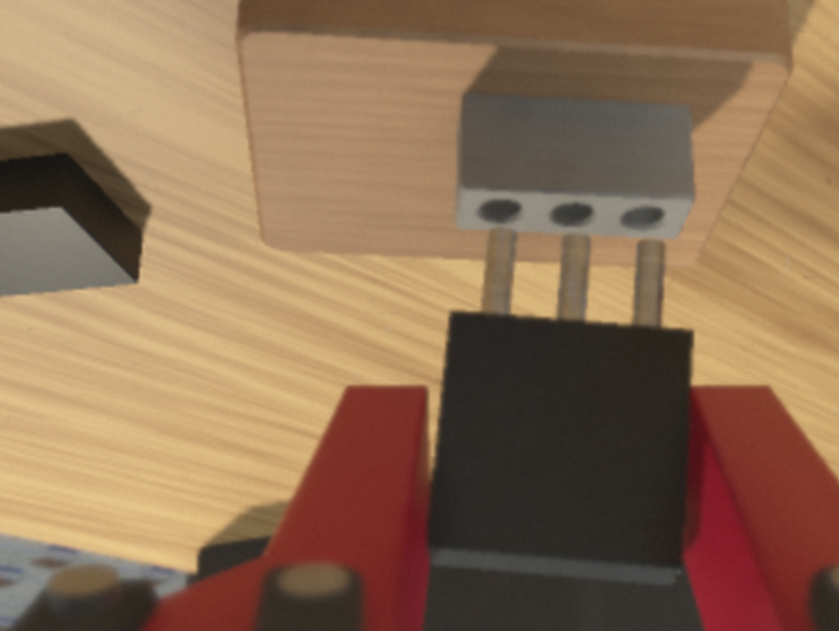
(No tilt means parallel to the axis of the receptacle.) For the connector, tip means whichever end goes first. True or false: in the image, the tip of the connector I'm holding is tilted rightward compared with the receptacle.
True
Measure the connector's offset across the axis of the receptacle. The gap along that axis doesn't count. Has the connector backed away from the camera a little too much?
No
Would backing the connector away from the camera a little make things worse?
No
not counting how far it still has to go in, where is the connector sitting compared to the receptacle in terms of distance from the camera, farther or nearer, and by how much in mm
nearer, 3 mm
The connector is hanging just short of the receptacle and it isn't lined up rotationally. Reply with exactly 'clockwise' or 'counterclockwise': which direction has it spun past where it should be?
counterclockwise
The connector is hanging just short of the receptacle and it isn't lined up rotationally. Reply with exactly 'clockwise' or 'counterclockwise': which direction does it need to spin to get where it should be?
clockwise
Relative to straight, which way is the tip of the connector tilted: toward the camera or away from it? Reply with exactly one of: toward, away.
toward
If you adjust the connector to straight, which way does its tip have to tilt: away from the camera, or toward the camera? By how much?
Away from the camera, 3 degrees
